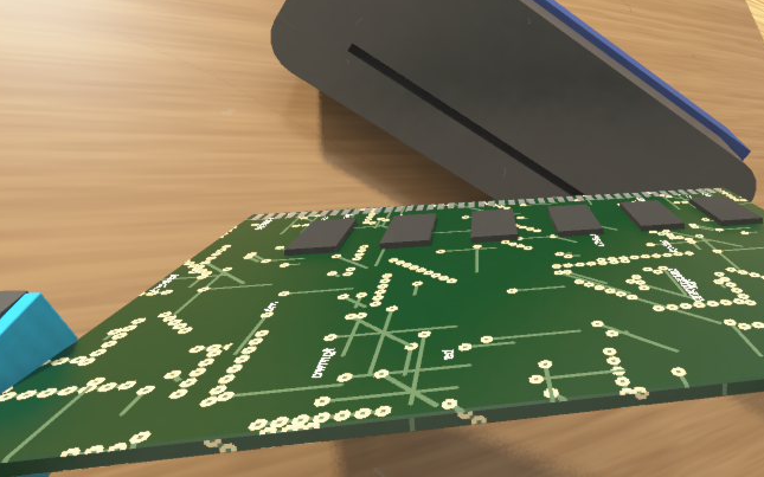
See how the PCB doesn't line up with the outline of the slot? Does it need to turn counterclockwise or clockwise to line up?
clockwise
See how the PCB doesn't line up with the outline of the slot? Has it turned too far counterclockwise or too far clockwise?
counterclockwise
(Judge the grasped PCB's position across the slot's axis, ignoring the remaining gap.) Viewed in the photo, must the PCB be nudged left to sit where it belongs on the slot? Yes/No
No
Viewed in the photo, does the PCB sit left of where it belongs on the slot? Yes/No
Yes
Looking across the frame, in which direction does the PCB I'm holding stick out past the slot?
To the left.
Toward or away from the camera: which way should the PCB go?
Away from the camera
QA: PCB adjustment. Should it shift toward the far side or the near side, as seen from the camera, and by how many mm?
Far side, 0.7 mm
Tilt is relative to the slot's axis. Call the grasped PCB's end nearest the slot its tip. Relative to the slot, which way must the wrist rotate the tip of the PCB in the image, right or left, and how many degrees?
Right, 4 degrees
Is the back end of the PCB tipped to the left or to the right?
right
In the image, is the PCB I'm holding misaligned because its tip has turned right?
No
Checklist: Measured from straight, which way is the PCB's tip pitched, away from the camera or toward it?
The tip is pitched 12° away from the camera.
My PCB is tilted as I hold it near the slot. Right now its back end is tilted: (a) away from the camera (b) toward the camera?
b
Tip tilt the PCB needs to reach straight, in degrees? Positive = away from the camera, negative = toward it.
-12°
